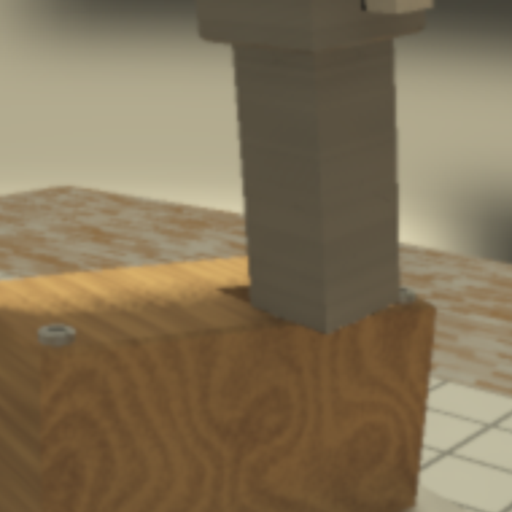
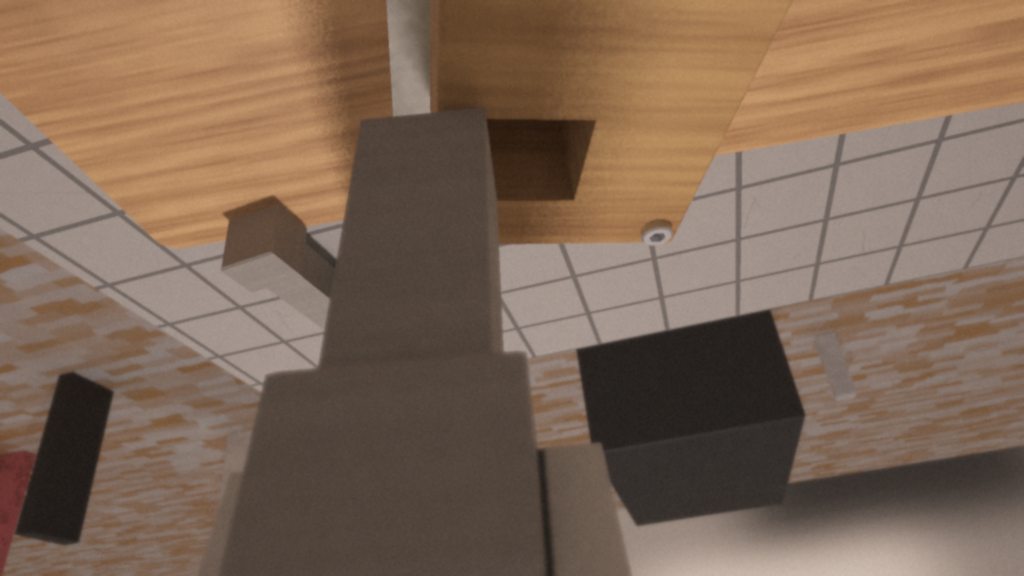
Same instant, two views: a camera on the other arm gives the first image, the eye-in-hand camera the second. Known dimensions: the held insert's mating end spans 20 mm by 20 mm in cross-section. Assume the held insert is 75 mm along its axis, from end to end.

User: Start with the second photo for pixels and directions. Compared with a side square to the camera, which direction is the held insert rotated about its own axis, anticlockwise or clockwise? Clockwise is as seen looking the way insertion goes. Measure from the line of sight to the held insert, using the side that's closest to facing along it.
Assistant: anticlockwise
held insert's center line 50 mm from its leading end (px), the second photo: (420, 412)
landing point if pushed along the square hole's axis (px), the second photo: (432, 150)
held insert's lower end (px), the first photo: (325, 306)
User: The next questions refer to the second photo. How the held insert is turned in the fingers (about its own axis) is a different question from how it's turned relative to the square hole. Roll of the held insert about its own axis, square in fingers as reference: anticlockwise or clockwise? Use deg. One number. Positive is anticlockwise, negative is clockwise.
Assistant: 0
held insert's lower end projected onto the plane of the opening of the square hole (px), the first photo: (324, 317)
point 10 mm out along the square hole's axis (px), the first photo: (290, 247)
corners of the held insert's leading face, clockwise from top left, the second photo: (366, 120), (480, 109), (492, 196), (391, 205)
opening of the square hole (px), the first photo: (287, 295)
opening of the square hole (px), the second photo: (526, 163)
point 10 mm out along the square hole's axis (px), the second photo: (532, 206)
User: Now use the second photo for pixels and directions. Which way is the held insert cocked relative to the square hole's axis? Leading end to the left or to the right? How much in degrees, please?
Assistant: right, 2°
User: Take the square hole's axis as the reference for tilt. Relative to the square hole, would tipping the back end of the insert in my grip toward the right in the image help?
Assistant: Yes
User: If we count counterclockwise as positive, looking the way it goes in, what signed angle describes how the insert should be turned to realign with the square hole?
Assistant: -10°
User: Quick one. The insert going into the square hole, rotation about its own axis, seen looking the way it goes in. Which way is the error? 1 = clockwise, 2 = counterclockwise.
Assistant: 2
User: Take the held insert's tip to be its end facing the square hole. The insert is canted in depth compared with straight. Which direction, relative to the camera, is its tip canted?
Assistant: Away from the camera
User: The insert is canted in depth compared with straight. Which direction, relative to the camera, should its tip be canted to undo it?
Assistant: Toward the camera
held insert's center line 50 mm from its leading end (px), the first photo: (313, 44)
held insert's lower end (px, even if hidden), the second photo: (433, 160)
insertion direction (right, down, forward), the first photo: [-0.02, 0.93, 0.35]
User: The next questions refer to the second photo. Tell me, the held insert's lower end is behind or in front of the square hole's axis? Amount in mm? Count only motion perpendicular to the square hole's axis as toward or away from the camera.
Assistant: in front, 5 mm
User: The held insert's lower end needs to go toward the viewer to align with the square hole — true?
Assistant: no
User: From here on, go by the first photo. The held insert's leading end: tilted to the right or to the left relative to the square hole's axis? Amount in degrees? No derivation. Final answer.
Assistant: right, 5°
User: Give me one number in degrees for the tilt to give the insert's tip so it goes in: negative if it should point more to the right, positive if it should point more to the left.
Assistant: +5°
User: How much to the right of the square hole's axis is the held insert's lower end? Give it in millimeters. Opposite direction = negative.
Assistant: +7
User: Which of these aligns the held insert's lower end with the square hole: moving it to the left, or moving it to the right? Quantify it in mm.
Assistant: left, 7 mm
